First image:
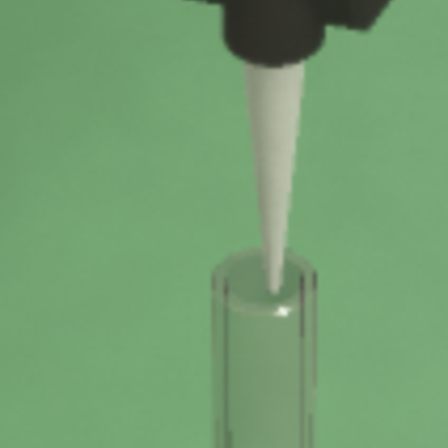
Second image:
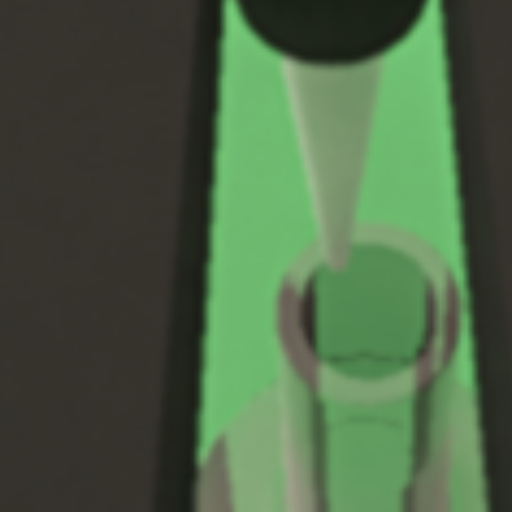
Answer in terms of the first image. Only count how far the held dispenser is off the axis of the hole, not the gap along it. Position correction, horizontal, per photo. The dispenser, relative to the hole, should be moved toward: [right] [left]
Left
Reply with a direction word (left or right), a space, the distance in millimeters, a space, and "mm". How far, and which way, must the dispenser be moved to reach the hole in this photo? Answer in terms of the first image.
left 1.5 mm
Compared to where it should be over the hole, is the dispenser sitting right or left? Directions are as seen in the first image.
right
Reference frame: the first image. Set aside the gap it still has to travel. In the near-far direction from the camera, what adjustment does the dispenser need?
Move it farther from the camera.
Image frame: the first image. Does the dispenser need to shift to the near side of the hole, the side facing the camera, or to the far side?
far
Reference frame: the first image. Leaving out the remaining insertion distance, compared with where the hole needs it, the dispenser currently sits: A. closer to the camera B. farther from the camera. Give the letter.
A
